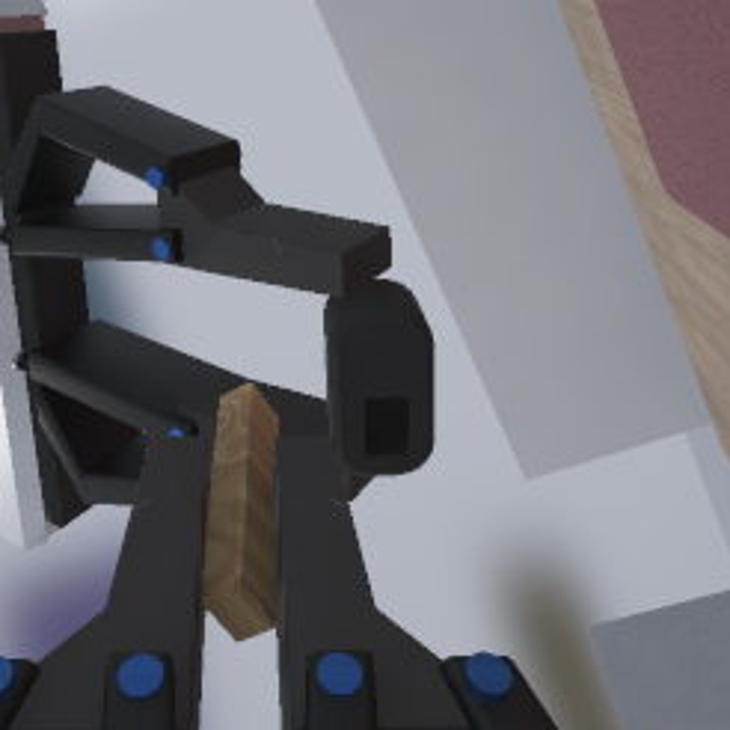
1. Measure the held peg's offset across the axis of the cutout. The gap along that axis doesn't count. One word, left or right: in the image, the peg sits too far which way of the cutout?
left
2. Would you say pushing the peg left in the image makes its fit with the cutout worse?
Yes
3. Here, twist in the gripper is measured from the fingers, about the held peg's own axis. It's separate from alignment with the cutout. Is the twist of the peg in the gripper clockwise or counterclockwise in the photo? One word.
counterclockwise
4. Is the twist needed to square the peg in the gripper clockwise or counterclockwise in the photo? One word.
clockwise
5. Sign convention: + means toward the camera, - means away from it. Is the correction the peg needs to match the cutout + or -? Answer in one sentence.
The correction is -.
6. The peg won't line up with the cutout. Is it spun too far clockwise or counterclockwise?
It's spun 27.8° too far counterclockwise.
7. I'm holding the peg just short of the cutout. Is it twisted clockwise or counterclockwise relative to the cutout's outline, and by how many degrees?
Counterclockwise, 27.8 degrees.
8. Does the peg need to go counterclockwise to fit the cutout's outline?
No
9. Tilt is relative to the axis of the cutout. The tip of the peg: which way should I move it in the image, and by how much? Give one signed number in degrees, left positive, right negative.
1.9°
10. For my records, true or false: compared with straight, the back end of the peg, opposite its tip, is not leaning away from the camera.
False
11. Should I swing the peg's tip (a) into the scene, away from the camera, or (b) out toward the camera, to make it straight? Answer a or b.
a
